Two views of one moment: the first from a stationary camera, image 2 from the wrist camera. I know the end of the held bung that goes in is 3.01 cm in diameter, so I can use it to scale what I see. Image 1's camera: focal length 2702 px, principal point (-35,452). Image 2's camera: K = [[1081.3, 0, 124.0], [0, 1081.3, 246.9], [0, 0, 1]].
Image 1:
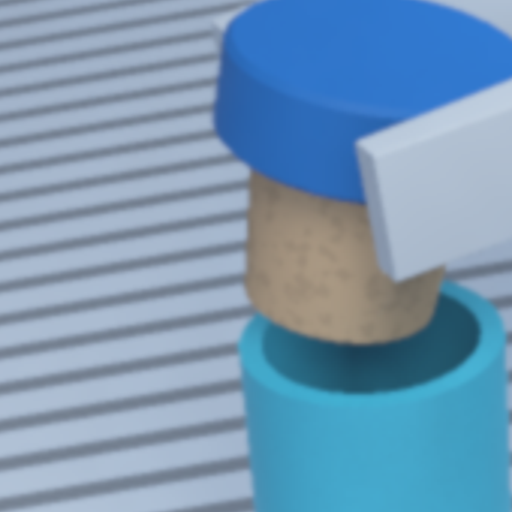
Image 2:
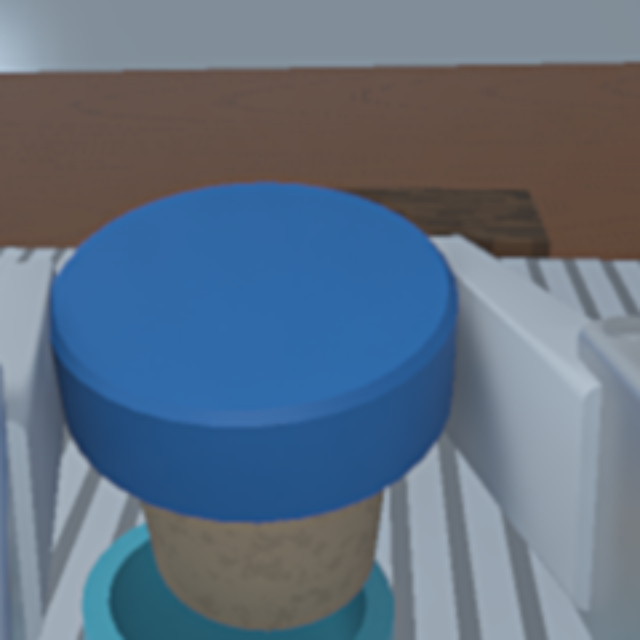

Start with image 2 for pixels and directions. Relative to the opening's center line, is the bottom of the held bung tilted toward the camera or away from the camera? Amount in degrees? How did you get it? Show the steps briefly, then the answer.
Bottom at (263,537)
30 mm back along its center line: (250,343)
If it were straight, that would be at (260,313)
The difference has a component of 24.2 px toward the camera
At about 3.93 px/mm, that's 24.2 / 3.93 = 6.2 mm
Its rear end leans asin(6.2 / 30) = 12° that way, so its bottom points away from the camera
=> away, 12 degrees
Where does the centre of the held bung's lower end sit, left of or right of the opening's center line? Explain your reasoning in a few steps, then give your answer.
Bottom at (263,537), opening at (235,592)
Gap along the axis ≈ 5.8 mm
Pushed straight in, it lands at (264,576)
Its miss has a component of 28.9 px right
Scale that way ≈ 8.2 px/mm
Offset = 28.9 / 8.2 = 3.5 mm
=> right
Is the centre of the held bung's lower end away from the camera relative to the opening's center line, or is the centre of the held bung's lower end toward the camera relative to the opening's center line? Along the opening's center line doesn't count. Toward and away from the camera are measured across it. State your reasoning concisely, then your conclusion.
Image 2: bottom at (263,537), opening at (235,592)
Image 1: bottom at (338,295), opening at (370,337)
Let g be the gap along the axis, d the offset away from image 2's camera, and s the offset to the right in image 2
s ≈ 3.5 mm
In image 2 it looks 6.4 mm out along the axis: 0.78 g + 0.63 d - 0.01 s = 6.4
In image 1 it looks -4.1 mm across the axis (right is positive): -0.95 d - 0.3 s = -4.1
Solving: g = 5.7 mm, d = 3.2 mm
=> away
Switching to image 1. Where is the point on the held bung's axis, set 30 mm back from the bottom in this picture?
(370,102)
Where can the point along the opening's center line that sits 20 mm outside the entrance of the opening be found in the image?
(361,212)
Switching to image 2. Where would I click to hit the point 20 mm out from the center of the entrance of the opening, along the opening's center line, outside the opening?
(231,450)
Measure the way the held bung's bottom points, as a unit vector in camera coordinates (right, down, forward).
[0.12, 0.84, 0.54]
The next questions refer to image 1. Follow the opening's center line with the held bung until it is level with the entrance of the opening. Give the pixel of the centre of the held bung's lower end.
(341,330)
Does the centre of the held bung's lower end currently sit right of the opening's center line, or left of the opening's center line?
left
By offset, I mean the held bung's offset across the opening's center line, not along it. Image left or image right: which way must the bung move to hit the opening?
Image right
